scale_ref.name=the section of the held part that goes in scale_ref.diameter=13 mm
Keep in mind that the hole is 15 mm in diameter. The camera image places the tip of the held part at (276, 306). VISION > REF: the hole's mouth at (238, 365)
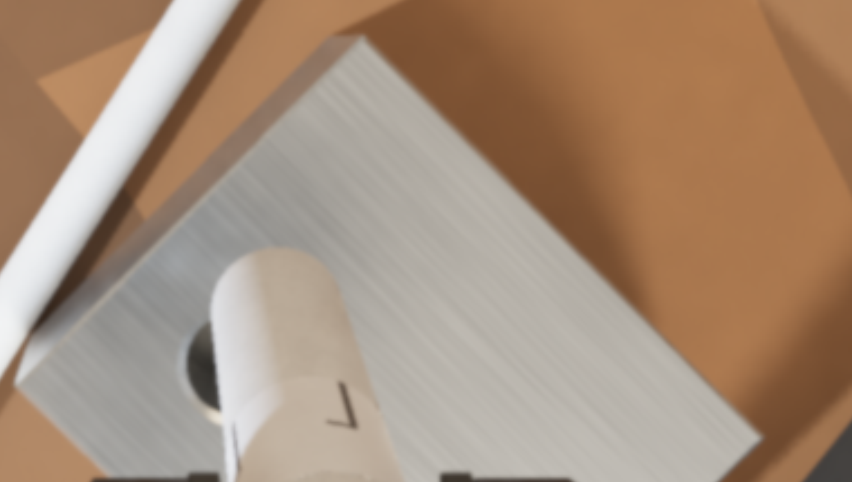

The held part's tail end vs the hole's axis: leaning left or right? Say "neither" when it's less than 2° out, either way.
neither

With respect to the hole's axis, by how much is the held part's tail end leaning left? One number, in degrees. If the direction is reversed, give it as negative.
0.6

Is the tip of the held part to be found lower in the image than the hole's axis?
no

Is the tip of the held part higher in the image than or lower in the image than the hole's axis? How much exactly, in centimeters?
higher, 1.9 cm

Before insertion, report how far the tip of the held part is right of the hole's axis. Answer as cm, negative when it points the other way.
-0.1

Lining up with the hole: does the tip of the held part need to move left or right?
right

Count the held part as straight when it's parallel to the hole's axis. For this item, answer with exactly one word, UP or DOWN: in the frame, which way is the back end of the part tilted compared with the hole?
DOWN

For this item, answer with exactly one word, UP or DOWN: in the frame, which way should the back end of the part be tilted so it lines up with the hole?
UP

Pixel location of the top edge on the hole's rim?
(239, 313)

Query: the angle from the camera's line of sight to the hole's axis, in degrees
11.0°

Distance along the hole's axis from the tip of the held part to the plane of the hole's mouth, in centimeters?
Can't tell exactly when looking along the axis: probably 6.4 to 9 cm. A look from the side would settle it.

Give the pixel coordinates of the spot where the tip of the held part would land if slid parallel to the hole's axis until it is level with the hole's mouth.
(233, 229)

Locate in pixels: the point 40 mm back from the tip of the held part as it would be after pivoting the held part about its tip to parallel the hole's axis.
(319, 383)

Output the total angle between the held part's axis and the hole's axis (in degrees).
10.2°
